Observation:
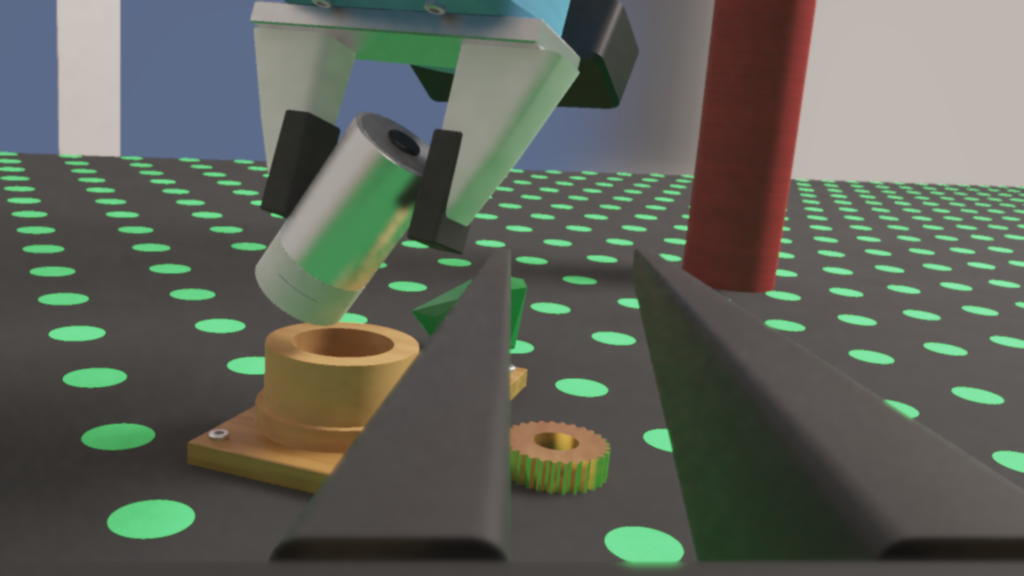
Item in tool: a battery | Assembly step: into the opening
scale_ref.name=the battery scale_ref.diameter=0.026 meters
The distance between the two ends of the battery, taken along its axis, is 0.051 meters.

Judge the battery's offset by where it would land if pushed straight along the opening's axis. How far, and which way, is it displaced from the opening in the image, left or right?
12 mm left
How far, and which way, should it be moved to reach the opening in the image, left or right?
12 mm right
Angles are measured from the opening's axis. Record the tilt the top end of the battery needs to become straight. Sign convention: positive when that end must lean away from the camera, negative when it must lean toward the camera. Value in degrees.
19.4°
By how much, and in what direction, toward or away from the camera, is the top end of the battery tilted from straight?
19.4° toward the camera
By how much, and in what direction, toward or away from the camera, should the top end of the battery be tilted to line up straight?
19.4° away from the camera
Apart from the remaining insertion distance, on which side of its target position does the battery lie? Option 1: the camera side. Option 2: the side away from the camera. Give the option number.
1
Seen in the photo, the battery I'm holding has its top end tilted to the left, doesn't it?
No
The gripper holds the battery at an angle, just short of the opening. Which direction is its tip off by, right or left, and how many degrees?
Left, 27.9 degrees
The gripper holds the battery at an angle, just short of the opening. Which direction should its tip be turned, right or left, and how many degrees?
Right, 27.9 degrees
